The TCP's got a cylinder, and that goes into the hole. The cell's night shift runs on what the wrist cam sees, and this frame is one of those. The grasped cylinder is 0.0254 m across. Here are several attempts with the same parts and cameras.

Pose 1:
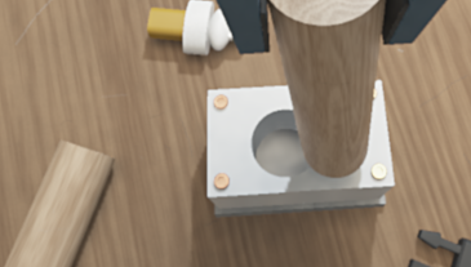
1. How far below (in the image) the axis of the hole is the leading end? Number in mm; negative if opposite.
3.4

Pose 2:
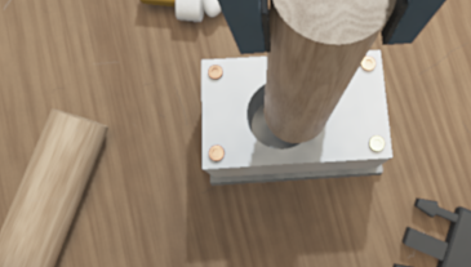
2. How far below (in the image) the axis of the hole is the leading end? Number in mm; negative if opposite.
-1.0

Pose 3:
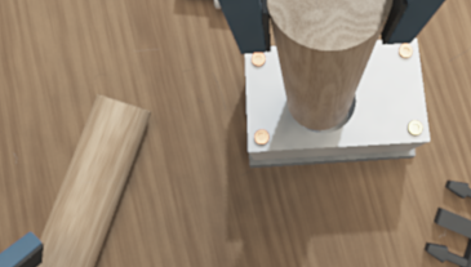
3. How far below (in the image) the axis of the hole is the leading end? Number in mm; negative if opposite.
1.1

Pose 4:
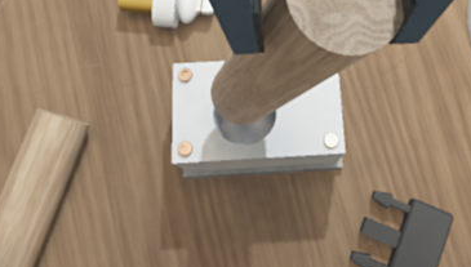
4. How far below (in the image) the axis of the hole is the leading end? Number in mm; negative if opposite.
-3.4

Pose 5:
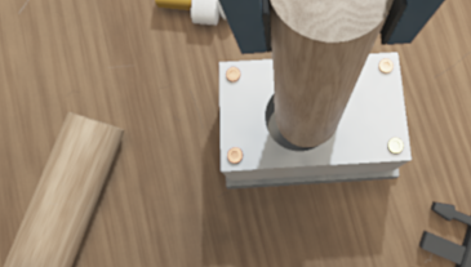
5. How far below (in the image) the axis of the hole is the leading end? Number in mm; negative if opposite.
-0.3

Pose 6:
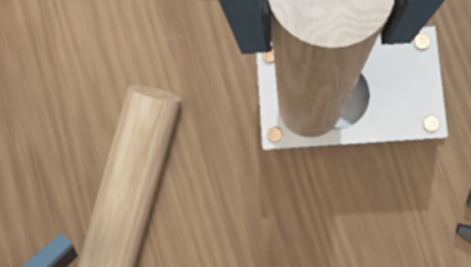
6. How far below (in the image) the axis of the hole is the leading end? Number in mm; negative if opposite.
4.2

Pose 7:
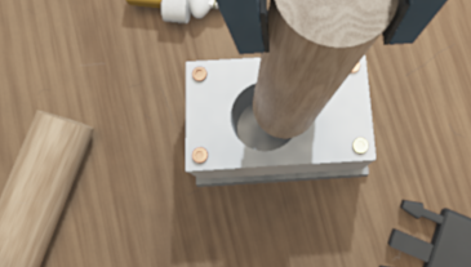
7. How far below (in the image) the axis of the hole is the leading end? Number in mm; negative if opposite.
-3.6

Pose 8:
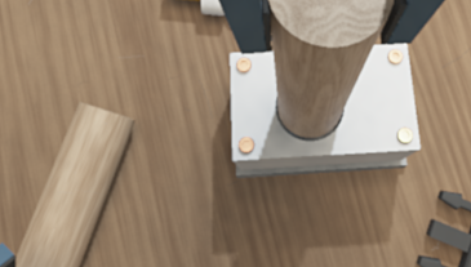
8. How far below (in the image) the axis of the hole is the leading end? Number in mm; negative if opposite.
0.0
